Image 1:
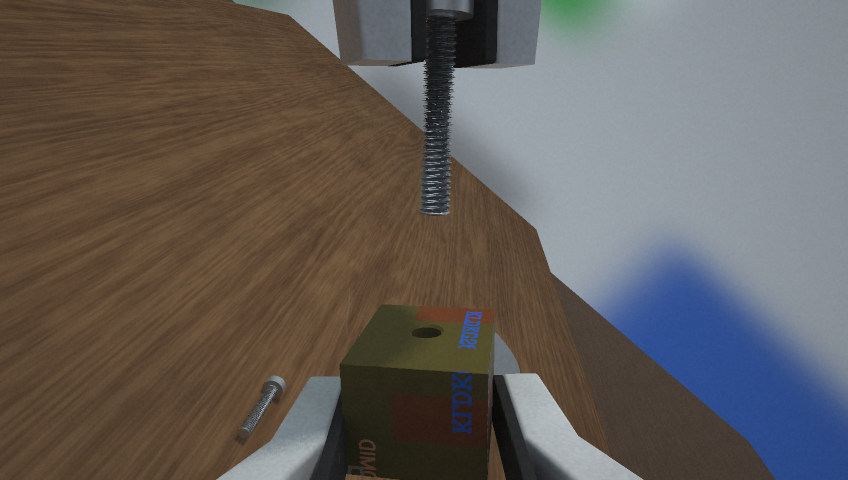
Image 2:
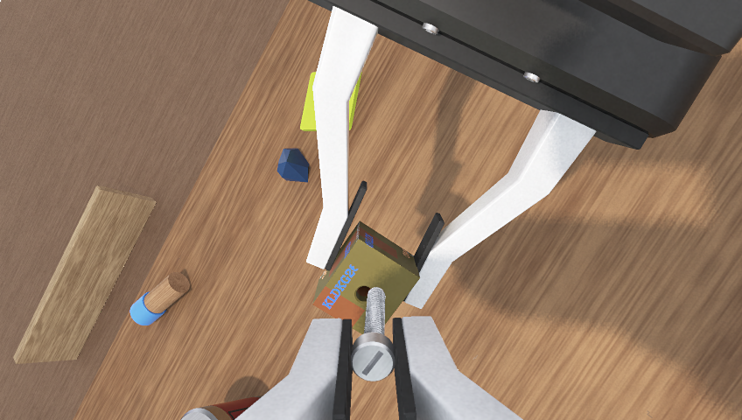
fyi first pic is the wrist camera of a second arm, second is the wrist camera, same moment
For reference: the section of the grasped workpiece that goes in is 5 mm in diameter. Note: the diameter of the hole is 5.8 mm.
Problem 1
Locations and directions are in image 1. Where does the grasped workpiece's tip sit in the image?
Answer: (434, 213)
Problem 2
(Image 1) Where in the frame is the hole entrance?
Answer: (426, 330)
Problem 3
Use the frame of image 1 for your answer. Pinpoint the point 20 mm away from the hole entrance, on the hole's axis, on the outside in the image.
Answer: (424, 230)
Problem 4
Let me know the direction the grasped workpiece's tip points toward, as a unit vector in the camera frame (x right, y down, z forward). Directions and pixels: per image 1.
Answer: [-0.03, 0.97, 0.23]
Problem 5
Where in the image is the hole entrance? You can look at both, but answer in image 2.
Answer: (364, 294)
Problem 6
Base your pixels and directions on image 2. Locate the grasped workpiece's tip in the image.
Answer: (376, 294)
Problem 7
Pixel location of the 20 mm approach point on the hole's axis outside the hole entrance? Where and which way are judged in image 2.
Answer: (364, 323)
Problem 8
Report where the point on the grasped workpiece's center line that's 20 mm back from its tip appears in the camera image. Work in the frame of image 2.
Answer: (374, 330)
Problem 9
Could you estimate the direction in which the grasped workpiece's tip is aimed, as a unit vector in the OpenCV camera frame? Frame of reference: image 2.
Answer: [0.04, -0.25, 0.97]
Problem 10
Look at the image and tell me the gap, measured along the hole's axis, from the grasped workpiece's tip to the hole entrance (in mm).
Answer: 25.5
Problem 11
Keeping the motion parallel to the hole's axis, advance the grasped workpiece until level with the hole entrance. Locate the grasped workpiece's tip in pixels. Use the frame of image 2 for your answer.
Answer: (374, 262)
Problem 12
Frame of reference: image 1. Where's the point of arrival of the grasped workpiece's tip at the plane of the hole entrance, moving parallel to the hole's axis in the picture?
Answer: (436, 359)
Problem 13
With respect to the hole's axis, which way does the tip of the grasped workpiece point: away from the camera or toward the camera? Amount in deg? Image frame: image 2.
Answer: 0°
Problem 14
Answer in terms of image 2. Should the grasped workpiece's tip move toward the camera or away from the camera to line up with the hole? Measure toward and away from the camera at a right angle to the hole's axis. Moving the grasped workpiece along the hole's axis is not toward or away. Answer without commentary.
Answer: Away
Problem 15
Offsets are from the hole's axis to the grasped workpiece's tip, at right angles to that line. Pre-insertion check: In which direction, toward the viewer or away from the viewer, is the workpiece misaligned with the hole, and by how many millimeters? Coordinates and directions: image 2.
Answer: Toward the viewer, 11.8 mm
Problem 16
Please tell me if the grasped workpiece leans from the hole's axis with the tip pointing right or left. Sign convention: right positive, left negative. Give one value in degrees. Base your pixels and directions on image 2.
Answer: 3
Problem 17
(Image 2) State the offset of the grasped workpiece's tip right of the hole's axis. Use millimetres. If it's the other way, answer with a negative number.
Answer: 3.7
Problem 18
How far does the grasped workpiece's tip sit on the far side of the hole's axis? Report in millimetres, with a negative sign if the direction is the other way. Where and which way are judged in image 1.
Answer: -12.2
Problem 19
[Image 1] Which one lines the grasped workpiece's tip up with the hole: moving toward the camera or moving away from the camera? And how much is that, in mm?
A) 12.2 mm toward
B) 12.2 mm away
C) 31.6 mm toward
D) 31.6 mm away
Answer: B
